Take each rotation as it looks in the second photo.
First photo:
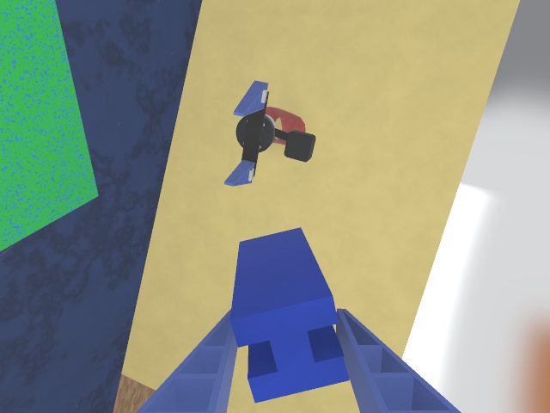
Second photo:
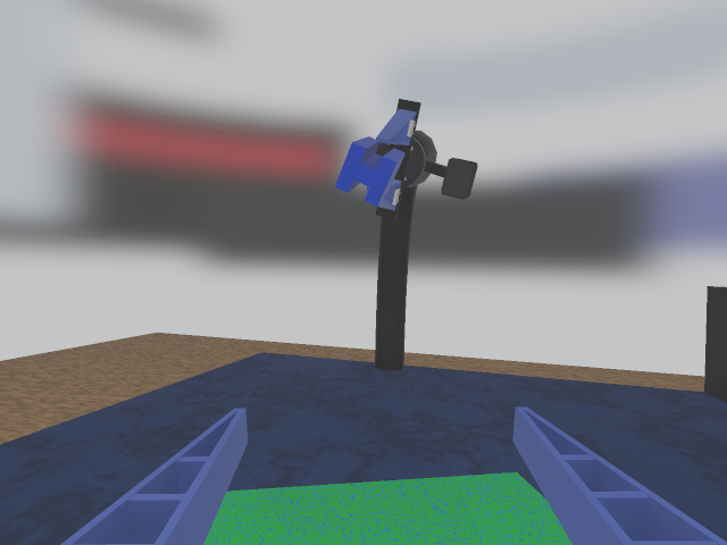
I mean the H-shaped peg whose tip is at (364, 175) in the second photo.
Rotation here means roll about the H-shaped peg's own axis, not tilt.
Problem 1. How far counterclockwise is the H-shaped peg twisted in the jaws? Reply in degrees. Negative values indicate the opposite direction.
-13

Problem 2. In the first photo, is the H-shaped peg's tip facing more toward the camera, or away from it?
away
